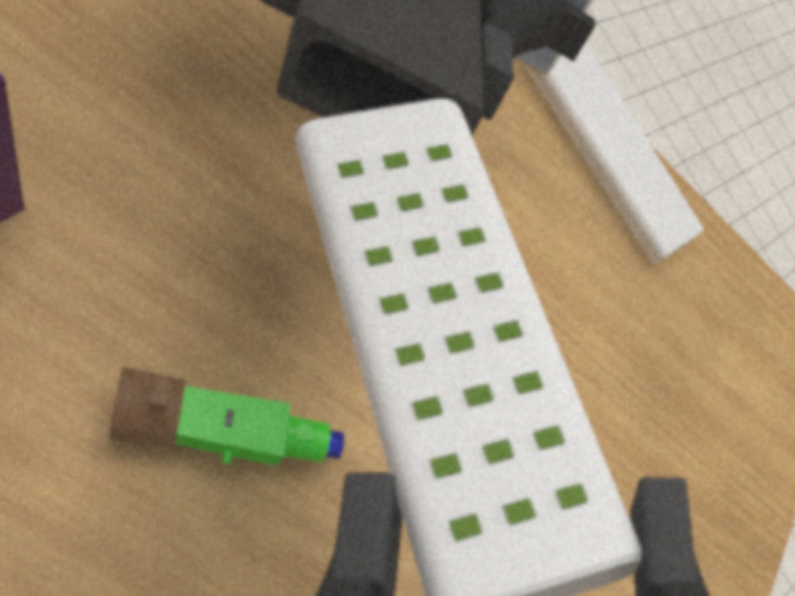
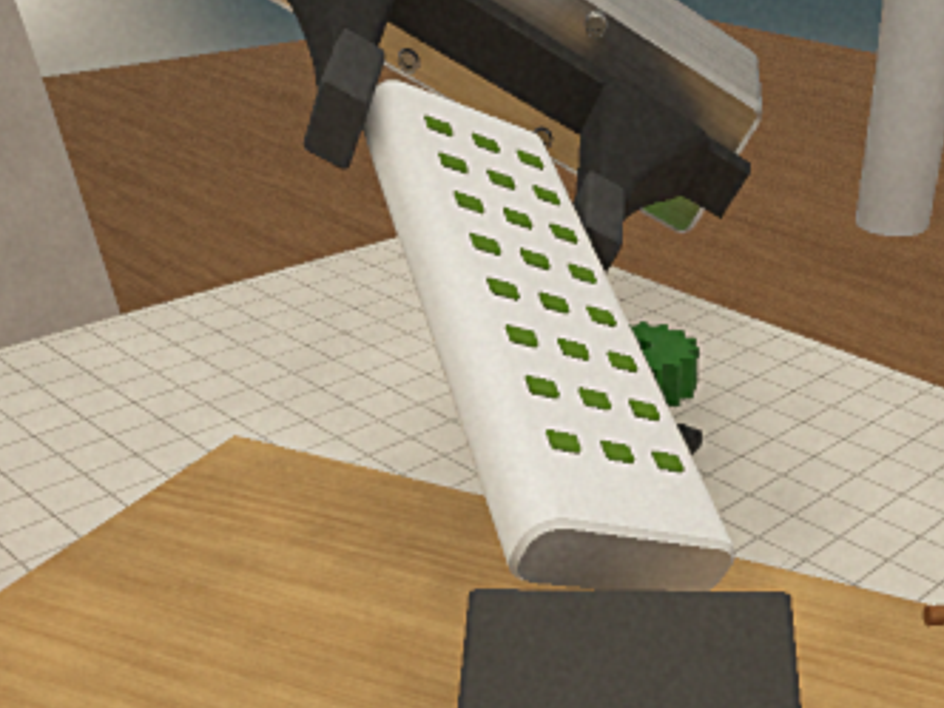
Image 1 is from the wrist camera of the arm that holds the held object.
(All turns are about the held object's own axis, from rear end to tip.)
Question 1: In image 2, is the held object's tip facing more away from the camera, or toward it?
toward
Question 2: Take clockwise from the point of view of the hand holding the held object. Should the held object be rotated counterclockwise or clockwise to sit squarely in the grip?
counterclockwise
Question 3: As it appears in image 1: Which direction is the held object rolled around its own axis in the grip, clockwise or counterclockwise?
clockwise
